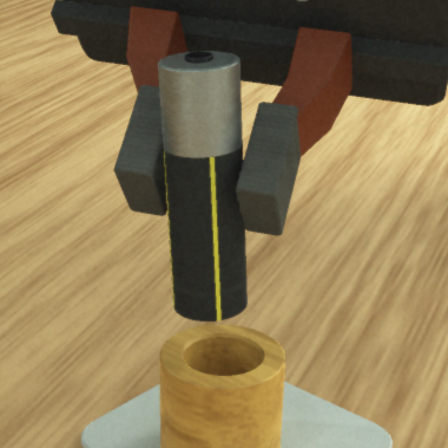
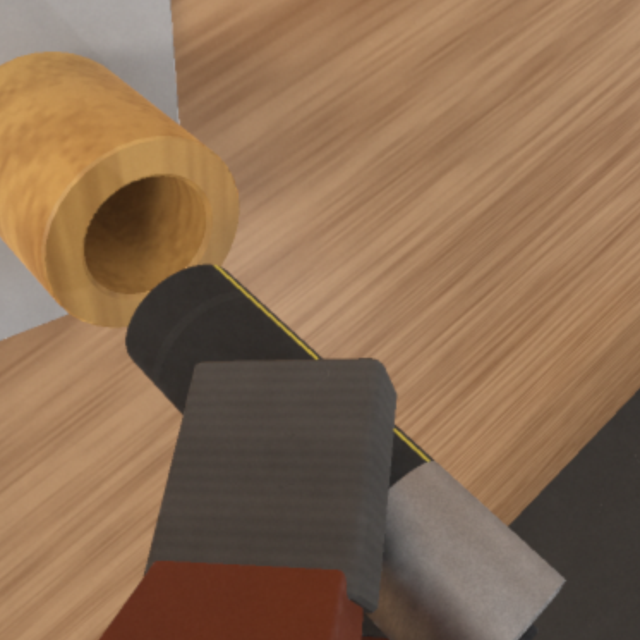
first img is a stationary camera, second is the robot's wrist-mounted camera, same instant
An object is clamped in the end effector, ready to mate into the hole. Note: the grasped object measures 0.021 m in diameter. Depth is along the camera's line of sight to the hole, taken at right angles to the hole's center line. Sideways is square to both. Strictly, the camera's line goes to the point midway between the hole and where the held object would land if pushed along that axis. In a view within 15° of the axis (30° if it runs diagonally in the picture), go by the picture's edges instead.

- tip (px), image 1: [210, 305]
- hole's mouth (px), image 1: [222, 353]
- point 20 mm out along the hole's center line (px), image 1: [224, 290]
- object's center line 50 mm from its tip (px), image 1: [202, 135]
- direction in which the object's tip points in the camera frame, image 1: [0.05, 0.90, 0.43]
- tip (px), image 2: [182, 317]
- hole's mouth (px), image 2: [151, 240]
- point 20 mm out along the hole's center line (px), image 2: [221, 306]
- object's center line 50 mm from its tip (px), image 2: [399, 532]
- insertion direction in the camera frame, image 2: [-0.69, -0.59, 0.43]
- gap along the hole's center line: 12.1 mm
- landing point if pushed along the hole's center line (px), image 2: [143, 277]
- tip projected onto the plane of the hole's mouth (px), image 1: [209, 342]

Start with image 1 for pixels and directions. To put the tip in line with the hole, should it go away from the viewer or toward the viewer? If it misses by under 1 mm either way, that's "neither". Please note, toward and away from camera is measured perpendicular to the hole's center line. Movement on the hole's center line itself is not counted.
toward

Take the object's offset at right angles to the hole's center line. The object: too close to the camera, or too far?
Too far

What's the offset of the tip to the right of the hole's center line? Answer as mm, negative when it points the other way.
-3.8

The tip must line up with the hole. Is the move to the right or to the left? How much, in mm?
right, 3.8 mm

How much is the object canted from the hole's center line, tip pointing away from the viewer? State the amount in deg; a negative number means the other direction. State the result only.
-0.6

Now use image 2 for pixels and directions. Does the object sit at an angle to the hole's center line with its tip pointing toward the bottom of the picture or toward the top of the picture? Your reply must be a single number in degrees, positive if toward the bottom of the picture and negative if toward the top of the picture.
0.0

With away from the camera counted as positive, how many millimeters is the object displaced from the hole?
4.9 mm

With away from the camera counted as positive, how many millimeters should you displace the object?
-4.9 mm
